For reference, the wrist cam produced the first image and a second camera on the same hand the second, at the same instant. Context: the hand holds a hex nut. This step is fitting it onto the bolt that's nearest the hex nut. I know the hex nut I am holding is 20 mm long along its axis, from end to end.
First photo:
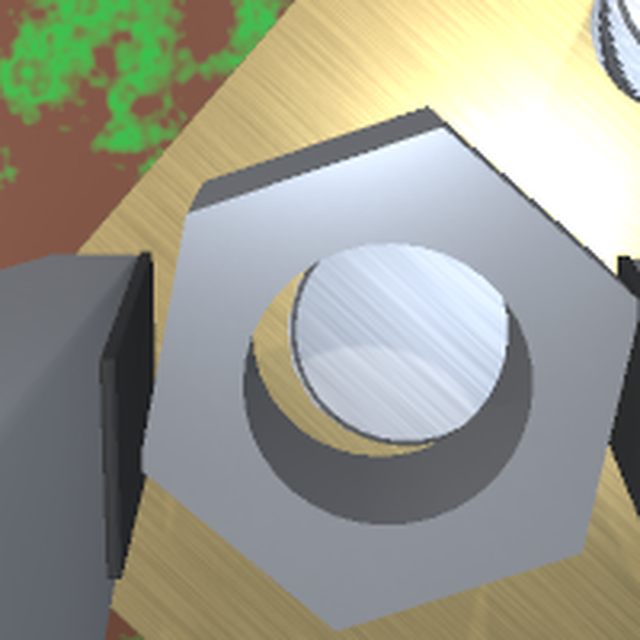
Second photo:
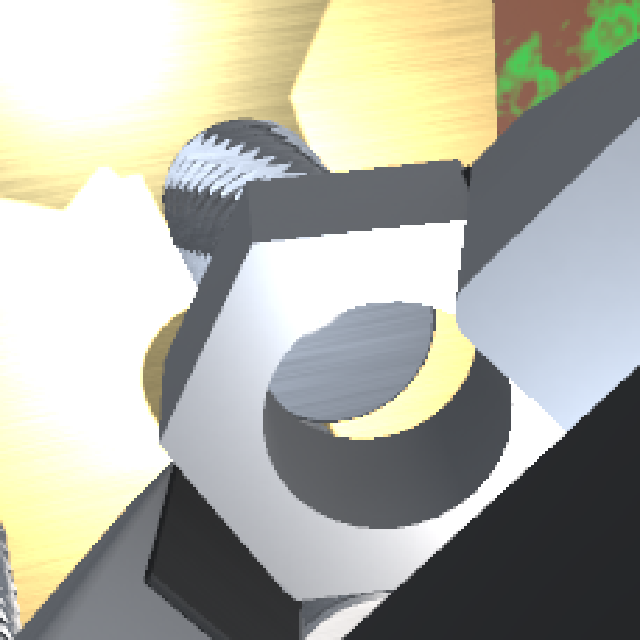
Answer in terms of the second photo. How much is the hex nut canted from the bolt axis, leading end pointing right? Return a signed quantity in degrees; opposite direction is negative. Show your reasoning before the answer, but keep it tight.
Leading end at [366, 338]
20 mm back along its center line: [388, 416]
If it were straight, that would be at [426, 416]
The difference has a component of 37.2 px left
At about 9.91 px/mm, that's 37.2 / 9.91 = 3.8 mm
Its tail end leans asin(3.8 / 20) = 11° that way, so its leading end points right
Final answer: 11
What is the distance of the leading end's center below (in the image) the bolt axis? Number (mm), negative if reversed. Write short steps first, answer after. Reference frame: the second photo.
Leading end at [366, 338], bolt at [340, 333]
Gap along the axis ≈ 5.2 mm
Pushed straight on, it lands at [353, 320]
Its miss has a component of 11.6 px up in the image
Scale that way ≈ 8.19 px/mm
Offset = 11.6 / 8.19 = 1.4 mm
Final answer: -1.4
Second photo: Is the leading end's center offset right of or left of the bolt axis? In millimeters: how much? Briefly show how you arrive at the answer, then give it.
Leading end at [366, 338], bolt at [340, 333]
Gap along the axis ≈ 5.2 mm
Pushed straight on, it lands at [353, 320]
Its miss has a component of 12.6 px right
Scale that way ≈ 8.63 px/mm
Offset = 12.6 / 8.63 = 1.5 mm
Final answer: right, 1.5 mm
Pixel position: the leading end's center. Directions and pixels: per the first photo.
[380, 333]
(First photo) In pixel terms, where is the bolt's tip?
[405, 330]
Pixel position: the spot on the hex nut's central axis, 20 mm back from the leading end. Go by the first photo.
[387, 385]
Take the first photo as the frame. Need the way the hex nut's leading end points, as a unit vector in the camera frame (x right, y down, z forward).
[0.00, -0.19, 0.98]
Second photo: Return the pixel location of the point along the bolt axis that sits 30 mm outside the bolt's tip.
[427, 453]
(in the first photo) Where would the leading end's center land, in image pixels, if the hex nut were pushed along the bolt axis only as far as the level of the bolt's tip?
[384, 329]
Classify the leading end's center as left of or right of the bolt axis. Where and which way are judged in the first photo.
left
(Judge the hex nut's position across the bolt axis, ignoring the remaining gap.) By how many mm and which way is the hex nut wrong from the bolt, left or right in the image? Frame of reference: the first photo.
2.0 mm left
